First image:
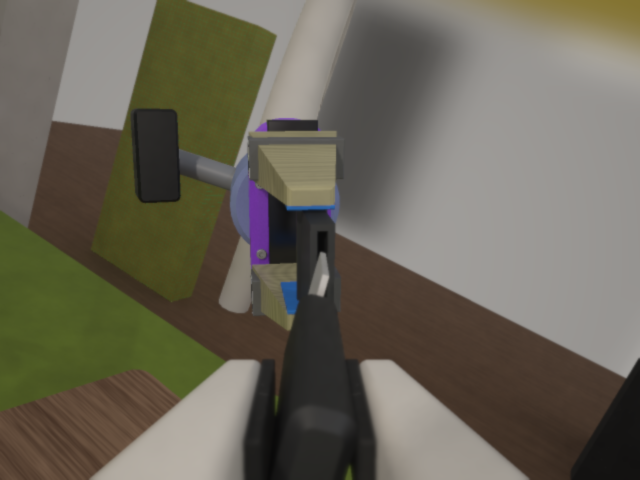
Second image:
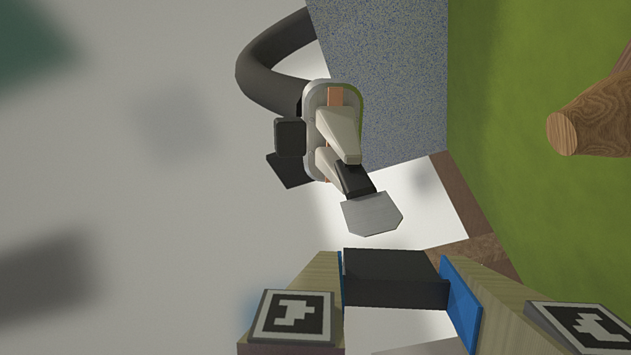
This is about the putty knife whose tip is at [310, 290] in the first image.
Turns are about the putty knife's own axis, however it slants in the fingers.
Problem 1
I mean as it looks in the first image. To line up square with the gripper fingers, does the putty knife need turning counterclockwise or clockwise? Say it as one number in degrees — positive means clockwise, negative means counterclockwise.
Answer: -15
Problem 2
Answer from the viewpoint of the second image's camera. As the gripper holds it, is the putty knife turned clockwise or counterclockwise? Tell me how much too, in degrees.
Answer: Counterclockwise, 15 deg
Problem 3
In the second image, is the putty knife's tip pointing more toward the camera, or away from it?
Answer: Toward
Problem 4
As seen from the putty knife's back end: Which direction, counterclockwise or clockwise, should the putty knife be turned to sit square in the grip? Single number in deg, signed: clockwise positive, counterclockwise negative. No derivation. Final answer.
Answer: -15
